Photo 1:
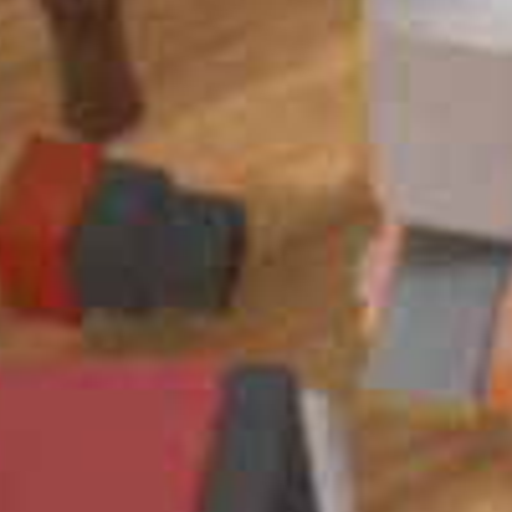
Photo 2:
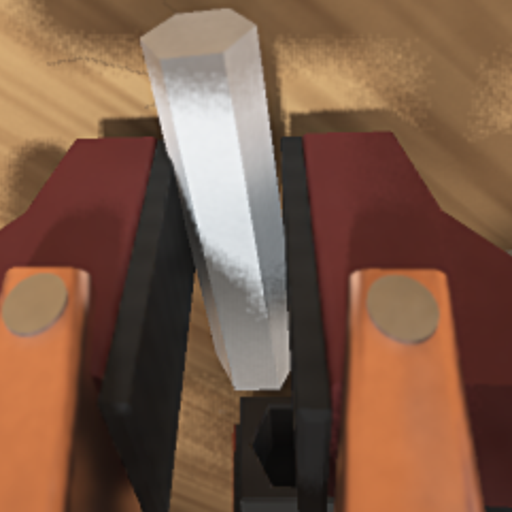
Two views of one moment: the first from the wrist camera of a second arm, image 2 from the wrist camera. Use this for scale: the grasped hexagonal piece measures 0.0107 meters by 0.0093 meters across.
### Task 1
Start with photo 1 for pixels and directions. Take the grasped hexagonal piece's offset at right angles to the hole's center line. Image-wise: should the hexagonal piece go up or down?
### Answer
Down
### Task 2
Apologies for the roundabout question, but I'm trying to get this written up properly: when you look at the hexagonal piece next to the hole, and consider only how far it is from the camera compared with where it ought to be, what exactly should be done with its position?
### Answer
Move it closer to the camera
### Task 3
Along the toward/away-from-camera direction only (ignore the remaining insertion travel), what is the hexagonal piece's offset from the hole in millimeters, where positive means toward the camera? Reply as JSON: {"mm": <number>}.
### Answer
{"mm": -3.4}
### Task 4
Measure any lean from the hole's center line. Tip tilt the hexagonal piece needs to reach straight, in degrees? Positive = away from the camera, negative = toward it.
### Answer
+5°
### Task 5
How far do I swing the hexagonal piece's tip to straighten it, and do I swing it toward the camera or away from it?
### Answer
5°, away from the camera
